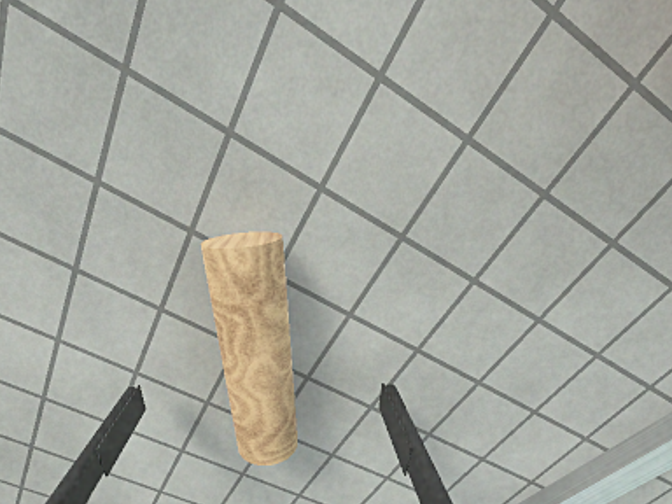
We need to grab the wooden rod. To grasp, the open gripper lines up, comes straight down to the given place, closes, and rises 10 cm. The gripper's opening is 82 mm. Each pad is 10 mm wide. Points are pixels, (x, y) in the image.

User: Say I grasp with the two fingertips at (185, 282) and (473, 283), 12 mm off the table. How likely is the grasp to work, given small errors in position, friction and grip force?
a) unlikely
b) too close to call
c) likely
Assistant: b
